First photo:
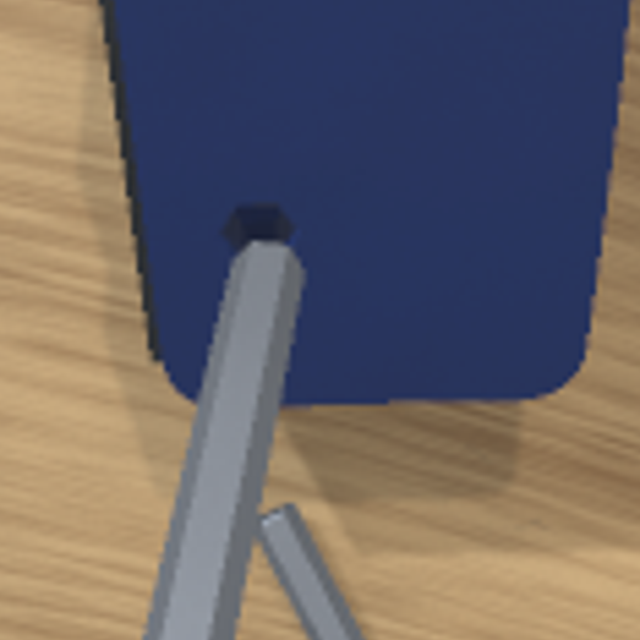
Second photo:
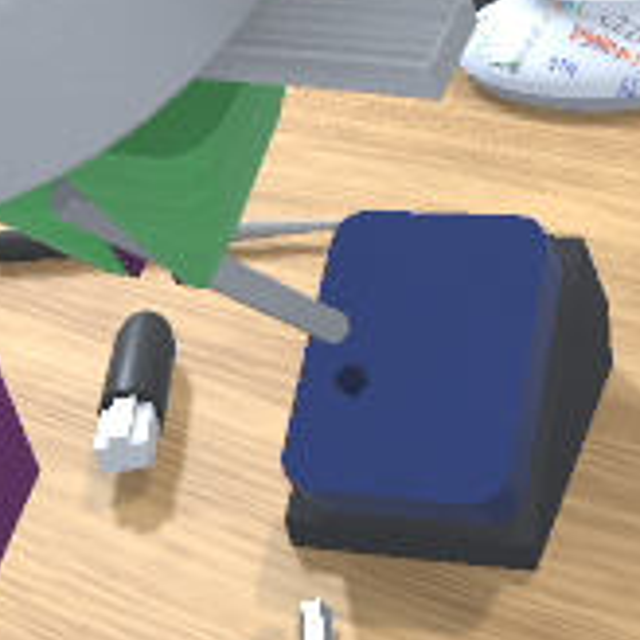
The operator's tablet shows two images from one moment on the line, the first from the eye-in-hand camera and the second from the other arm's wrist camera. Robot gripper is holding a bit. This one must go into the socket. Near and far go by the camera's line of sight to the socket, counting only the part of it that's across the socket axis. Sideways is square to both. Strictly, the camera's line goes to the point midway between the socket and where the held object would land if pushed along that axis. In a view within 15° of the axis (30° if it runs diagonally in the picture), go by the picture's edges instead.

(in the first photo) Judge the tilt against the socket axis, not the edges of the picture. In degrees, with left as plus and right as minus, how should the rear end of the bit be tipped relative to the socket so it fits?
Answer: -9.8°
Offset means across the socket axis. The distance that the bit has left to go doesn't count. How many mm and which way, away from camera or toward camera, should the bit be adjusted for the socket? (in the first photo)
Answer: 5 mm away from the camera.
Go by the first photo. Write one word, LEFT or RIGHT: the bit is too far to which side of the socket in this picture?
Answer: RIGHT
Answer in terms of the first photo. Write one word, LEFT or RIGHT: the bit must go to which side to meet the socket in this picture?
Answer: LEFT
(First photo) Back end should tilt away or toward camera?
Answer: toward
